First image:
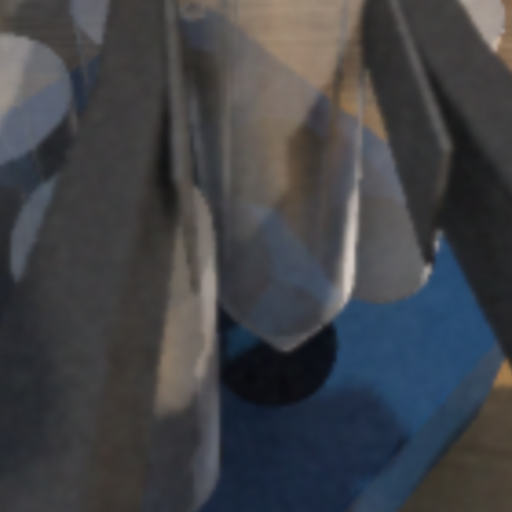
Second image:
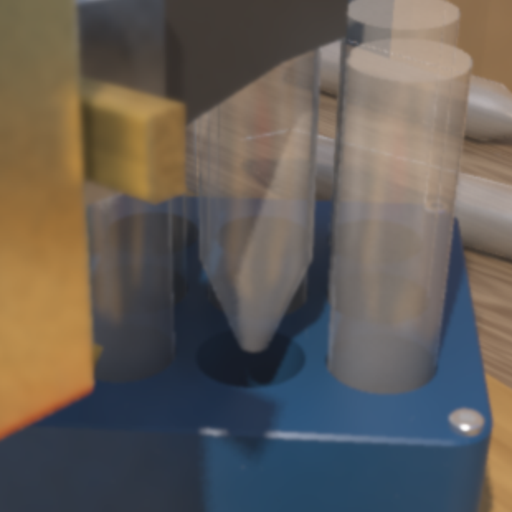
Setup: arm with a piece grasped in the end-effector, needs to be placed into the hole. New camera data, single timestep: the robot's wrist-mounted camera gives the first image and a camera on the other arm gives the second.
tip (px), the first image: x=284, y=335
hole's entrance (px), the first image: x=272, y=340
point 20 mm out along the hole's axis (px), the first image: x=275, y=281
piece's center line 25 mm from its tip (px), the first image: x=281, y=248
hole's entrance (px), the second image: x=250, y=357
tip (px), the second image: x=253, y=345
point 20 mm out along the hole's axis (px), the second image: x=252, y=270
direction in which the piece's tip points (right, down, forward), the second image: [0.00, 0.86, 0.52]
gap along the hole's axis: 4 mm
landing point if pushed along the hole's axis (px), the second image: x=253, y=363
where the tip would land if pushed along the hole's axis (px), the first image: x=283, y=346
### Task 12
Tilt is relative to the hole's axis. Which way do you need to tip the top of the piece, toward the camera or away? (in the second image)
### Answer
toward
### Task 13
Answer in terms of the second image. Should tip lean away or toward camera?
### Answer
away
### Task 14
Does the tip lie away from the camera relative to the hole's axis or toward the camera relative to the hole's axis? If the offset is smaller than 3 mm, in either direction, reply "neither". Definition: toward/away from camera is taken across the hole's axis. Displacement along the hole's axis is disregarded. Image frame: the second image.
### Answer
neither
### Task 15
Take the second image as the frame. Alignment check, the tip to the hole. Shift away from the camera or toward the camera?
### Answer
away
